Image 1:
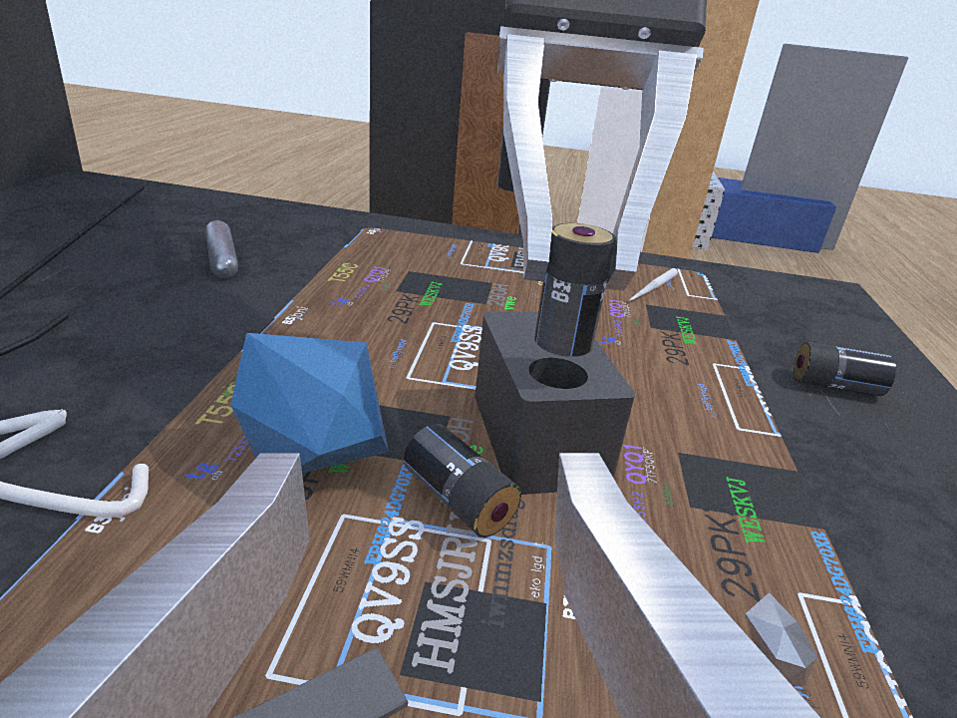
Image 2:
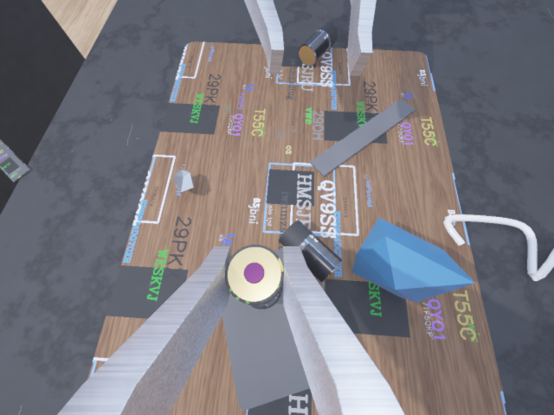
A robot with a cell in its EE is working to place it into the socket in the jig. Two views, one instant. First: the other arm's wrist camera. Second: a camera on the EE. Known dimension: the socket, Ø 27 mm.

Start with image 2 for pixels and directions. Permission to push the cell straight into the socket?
Yes. It's lined up and straight, so push it straight in.
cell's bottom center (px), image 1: (563, 342)
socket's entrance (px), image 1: (558, 372)
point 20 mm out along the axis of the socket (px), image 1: (565, 333)
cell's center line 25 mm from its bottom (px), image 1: (573, 290)
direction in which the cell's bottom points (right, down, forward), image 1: [-0.09, 0.86, 0.49]
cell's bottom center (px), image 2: (260, 285)
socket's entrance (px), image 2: (262, 287)
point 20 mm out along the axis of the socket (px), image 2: (260, 284)
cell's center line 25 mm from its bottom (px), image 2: (258, 280)
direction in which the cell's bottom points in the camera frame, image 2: [0.00, 0.38, 0.92]
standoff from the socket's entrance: 15.4 mm
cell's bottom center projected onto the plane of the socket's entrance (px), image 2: (262, 287)
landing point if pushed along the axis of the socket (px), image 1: (558, 372)
